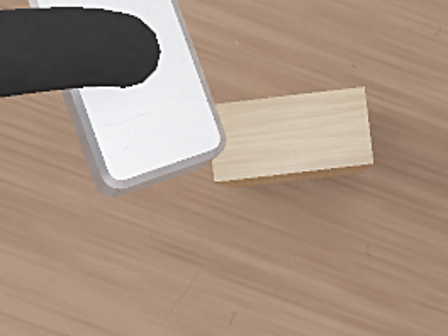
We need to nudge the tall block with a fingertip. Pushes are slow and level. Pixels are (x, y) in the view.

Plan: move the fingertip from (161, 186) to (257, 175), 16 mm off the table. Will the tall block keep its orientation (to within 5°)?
No
